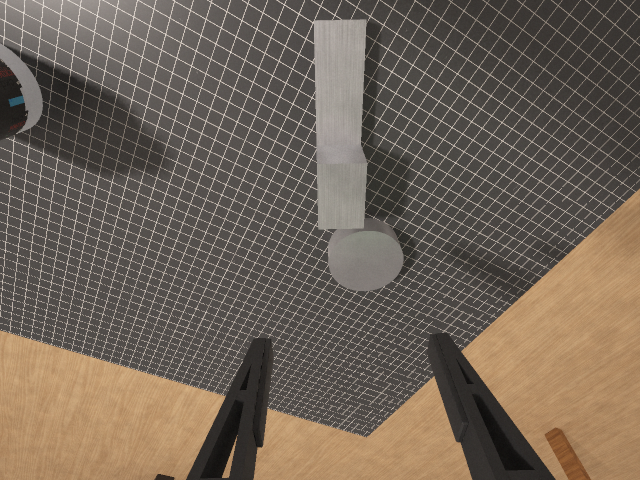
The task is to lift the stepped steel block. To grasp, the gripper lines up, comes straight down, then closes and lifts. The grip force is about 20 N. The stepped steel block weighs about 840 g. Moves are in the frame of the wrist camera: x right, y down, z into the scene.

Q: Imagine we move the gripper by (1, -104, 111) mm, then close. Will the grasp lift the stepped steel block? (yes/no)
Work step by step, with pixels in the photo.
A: Open fingertips: (294, 149) and (380, 147)
Their height above the table: 17 mm
Way in: clear.
The fingers overlap it by 34 mm from their tips.
Width at the pads: 30 mm
Once gripped, the pads press on it head-on.
Weight: about 840 g
Center of mass: (339, 153), 3 mm horizontally from the middle of where it's gripped
The pads can hold that.
Answer: yes

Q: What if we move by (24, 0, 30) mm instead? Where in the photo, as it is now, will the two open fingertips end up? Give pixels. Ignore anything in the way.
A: (331, 328) and (459, 324)

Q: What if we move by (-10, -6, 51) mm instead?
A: (266, 306) and (380, 302)

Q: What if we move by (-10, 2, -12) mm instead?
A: (239, 363) and (410, 358)

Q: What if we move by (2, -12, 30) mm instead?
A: (286, 301) and (413, 298)
